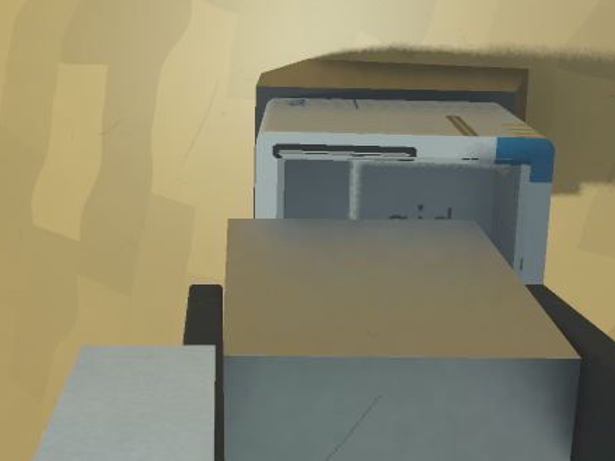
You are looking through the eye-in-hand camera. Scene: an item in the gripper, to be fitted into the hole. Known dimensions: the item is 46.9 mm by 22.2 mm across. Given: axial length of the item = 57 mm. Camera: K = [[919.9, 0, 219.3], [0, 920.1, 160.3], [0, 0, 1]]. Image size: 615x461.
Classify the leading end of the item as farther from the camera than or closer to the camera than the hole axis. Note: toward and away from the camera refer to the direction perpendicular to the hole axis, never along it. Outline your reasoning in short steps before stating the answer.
Leading end at [348, 273], hole at [399, 218]
Gap along the axis ≈ 14.5 mm
Pushed straight in, it lands at [345, 250]
Its miss has a component of 19.4 px farther from the camera
Scale that way ≈ 4.64 px/mm
Offset = 19.4 / 4.64 = 4.2 mm
Answer: farther
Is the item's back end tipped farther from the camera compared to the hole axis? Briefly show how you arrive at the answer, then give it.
If it were straight, the item would be seen about 19° from end-on
It's seen about 23° from end-on
Its back end leans 23 - 19 = 4° farther from the camera, so its leading end points closer to the camera
Answer: yes
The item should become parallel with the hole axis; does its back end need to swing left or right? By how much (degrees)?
3° left
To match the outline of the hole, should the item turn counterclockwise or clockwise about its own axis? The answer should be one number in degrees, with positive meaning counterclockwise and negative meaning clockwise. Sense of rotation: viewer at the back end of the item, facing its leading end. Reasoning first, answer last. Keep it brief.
Across its leading end, its midline runs from [227, 272] to [470, 274]
Matched to the hole, that would run from [227, 271] to [470, 275]
So it's rolled about 0°
Answer: 0
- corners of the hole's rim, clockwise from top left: [284, 160], [523, 166], [514, 276], [282, 267]
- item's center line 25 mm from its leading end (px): [365, 329]
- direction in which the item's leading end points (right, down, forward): [0.02, -0.26, 0.97]
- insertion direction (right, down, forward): [0.09, -0.20, 0.97]
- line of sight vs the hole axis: 16°
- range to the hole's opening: 19.4 cm
